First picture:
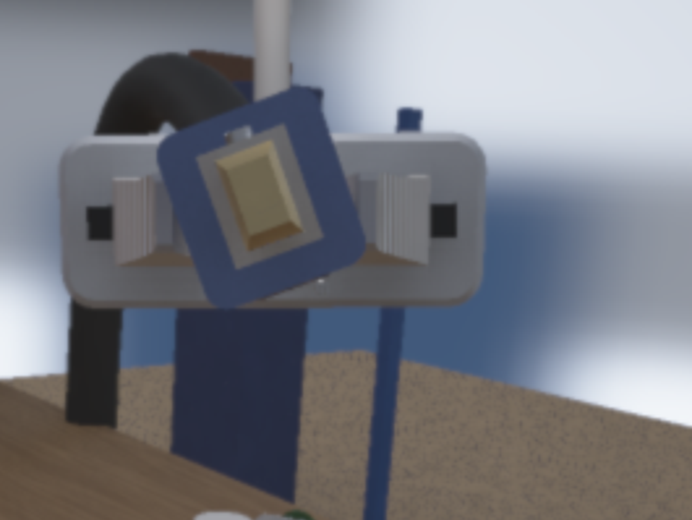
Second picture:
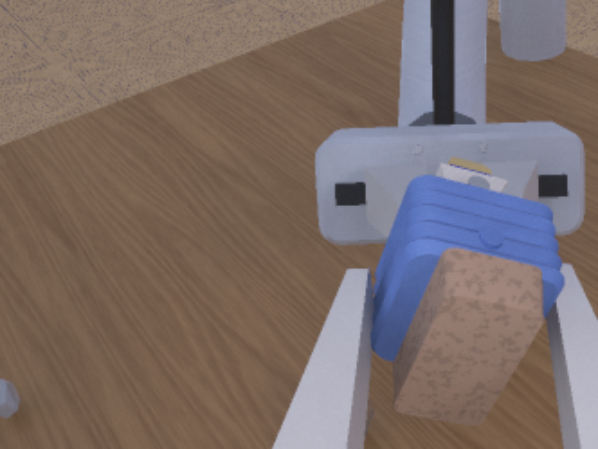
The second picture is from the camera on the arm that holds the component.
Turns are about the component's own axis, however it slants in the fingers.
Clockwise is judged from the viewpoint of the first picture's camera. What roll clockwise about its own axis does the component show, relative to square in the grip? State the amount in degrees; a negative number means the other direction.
-20
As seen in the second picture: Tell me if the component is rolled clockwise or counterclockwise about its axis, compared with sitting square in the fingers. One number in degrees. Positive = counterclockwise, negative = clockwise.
-20
